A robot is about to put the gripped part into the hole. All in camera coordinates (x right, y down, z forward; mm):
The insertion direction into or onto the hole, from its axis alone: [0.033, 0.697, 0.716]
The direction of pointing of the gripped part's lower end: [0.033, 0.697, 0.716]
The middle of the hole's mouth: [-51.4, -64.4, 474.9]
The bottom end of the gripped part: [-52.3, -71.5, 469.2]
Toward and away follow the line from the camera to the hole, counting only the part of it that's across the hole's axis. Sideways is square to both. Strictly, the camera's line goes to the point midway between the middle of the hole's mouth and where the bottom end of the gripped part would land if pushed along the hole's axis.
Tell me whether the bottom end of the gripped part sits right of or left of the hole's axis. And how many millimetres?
0.4 mm left

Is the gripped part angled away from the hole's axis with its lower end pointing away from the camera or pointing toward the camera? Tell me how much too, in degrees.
0.0°

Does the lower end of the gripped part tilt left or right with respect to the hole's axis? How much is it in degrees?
0.0°

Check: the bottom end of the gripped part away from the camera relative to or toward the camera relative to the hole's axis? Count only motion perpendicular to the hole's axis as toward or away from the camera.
away
